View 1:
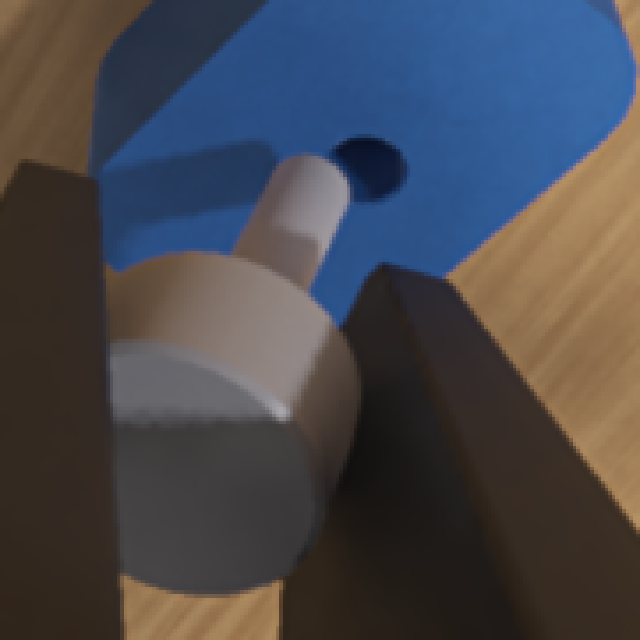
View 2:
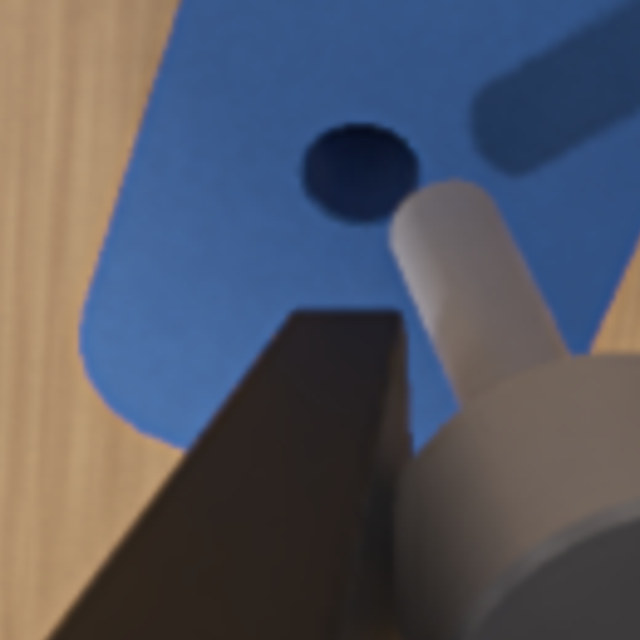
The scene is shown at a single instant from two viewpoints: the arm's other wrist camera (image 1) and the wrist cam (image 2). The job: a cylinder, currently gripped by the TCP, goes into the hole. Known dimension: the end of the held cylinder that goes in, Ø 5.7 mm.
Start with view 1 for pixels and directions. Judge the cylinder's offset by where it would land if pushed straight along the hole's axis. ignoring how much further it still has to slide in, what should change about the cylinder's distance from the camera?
make it farther

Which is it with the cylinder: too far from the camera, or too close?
Too close to the camera, 2.3 mm.

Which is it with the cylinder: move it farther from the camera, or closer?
Move it farther from the camera, 2.3 mm.

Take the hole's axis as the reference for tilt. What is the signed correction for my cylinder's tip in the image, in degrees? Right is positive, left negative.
-16°

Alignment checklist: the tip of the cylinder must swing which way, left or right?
left

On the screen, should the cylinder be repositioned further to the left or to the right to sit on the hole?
It should be repositioned further to the right.

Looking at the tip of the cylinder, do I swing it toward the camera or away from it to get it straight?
Toward
